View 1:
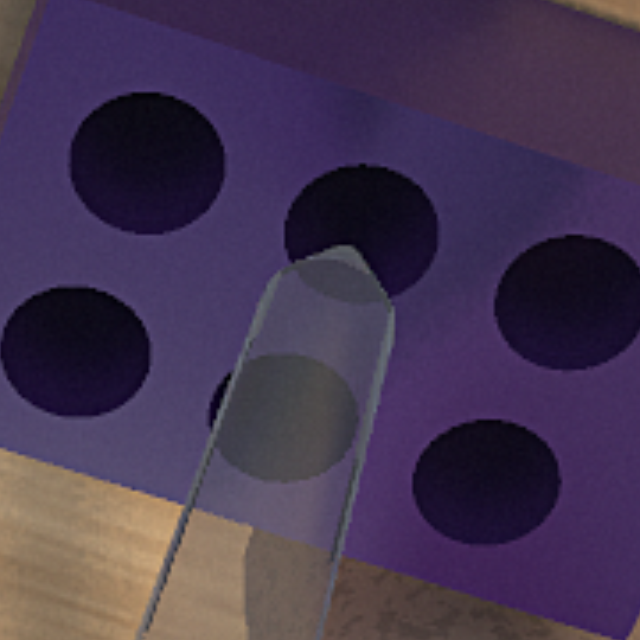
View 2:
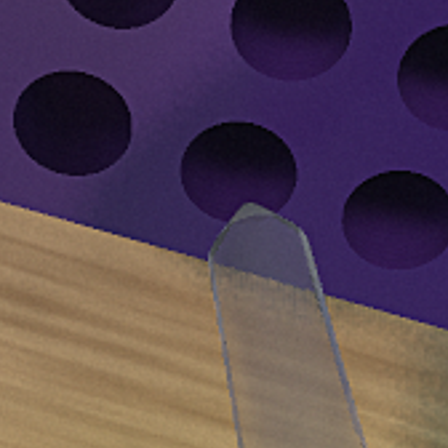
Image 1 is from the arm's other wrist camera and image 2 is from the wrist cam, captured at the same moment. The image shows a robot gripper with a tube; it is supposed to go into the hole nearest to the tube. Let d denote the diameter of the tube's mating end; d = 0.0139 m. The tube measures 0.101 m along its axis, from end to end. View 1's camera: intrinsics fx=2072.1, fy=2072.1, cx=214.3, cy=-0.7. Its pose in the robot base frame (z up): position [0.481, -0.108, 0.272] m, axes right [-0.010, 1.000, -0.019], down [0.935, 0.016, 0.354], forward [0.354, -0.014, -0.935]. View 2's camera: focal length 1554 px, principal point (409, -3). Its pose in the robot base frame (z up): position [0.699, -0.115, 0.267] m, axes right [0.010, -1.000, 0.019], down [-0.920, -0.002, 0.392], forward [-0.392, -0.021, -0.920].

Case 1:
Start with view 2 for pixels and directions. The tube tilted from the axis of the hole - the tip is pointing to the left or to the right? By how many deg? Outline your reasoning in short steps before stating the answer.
Tip at (249, 213)
50 mm back along its center line: (298, 432)
If it were straight, that would be at (216, 445)
The difference has a component of 79.7 px to the right
At about 8.9 px/mm, that's 79.7 / 8.9 = 9.0 mm
Its back end leans asin(9.0 / 50) = 10° that way, so its tip points to the left
So: 10 degrees left
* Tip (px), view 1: (345, 259)
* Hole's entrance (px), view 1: (361, 234)
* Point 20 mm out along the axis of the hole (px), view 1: (371, 325)
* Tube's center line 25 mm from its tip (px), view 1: (306, 385)
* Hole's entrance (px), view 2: (238, 173)
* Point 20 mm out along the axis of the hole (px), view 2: (226, 246)
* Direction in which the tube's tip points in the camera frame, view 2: [-0.20, -0.37, 0.91]
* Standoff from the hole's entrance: 8.9 mm
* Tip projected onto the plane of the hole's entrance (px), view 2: (254, 182)
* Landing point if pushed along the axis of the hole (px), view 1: (341, 221)
